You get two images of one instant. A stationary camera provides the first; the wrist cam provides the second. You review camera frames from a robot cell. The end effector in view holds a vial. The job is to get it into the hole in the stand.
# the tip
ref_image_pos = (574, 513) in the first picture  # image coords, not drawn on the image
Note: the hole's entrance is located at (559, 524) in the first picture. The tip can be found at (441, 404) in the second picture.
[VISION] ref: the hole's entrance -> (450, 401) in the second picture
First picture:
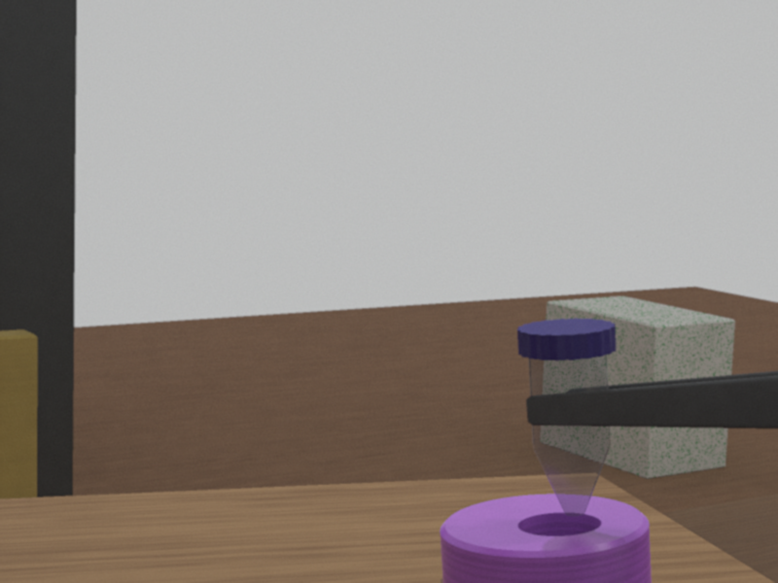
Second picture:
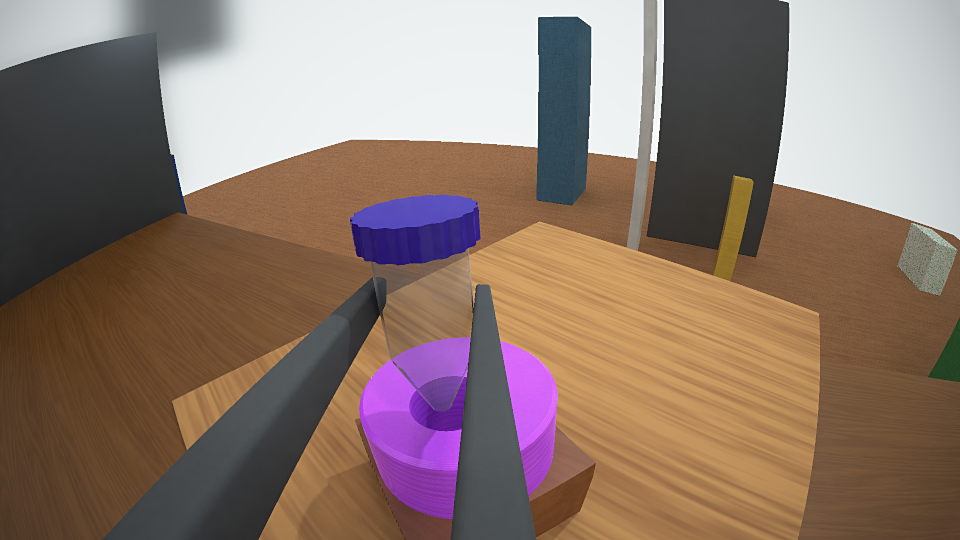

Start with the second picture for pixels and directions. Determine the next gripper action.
Move the vial 0.0027 m right and 0.0059 m to the far side. Then guide it straight in.
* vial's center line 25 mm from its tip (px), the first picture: (571, 437)
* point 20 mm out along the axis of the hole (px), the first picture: (556, 463)
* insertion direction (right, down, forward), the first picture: [0.06, 0.99, 0.14]
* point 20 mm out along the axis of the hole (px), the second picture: (442, 352)
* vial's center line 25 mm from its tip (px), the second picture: (431, 337)
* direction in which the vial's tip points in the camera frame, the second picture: [0.07, 0.93, 0.37]
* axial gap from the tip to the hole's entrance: 0.0044 m
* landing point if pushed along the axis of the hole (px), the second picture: (443, 415)
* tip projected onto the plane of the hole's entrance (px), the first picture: (575, 527)
